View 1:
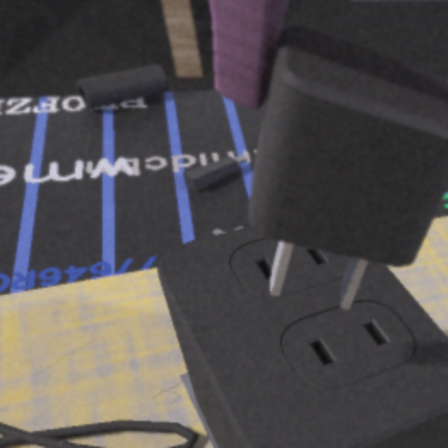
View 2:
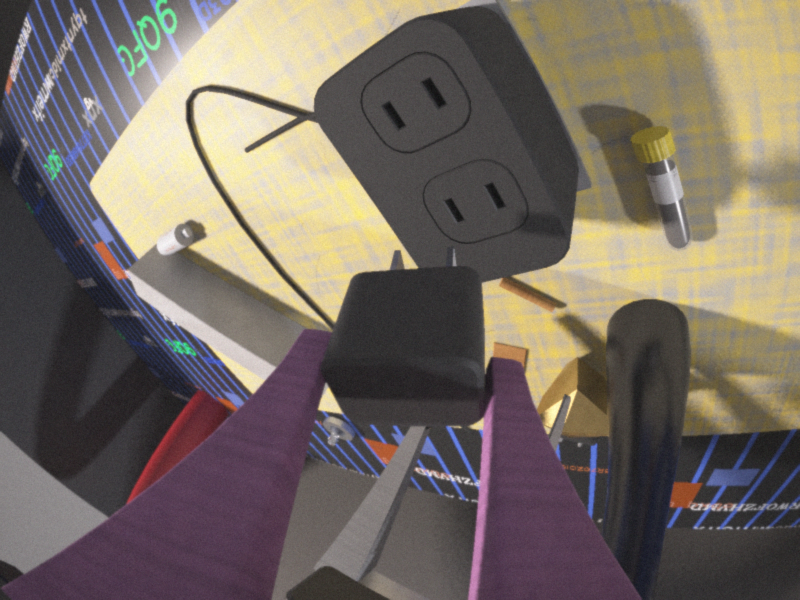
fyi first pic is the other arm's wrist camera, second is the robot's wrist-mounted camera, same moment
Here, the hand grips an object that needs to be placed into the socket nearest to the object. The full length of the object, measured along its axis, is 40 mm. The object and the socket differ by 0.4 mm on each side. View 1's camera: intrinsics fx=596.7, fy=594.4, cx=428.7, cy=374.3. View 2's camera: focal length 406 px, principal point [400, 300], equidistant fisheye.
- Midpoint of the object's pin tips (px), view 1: [310, 292]
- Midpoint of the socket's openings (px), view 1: [349, 341]
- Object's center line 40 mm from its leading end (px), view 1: [378, 79]
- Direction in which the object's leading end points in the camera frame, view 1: [-0.37, 0.64, 0.67]
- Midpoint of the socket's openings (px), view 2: [474, 204]
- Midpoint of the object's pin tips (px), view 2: [425, 257]
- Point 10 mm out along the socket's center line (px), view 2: [463, 224]
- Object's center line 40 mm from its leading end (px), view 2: [404, 397]
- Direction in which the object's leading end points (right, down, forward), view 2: [0.14, -0.67, 0.73]
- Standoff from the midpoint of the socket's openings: 18.4 mm
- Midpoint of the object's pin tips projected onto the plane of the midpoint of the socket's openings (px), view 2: [449, 218]
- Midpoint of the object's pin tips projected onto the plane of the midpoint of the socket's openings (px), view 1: [314, 359]
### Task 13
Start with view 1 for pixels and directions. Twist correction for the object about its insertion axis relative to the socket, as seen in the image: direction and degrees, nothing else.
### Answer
counterclockwise 24°
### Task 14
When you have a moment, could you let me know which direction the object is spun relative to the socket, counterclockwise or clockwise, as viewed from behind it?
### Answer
Clockwise
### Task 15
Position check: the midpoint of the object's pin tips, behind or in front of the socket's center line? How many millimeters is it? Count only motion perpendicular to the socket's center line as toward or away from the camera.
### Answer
In front, 5.1 mm
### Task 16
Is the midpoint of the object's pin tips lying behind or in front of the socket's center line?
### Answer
In front
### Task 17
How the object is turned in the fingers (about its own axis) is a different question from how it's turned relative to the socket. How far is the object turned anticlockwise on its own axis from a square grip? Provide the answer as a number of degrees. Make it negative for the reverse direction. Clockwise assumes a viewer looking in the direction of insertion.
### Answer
15
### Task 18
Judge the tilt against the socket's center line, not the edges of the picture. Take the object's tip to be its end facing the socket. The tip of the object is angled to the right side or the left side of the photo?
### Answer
It is angled to the left side.
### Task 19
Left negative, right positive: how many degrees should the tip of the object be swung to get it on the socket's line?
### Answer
16°
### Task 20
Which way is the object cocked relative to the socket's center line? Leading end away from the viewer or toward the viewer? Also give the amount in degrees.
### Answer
Toward, 1°
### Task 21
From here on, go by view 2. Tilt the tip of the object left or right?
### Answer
Right
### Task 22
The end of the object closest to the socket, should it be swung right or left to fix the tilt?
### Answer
It should be swung right.
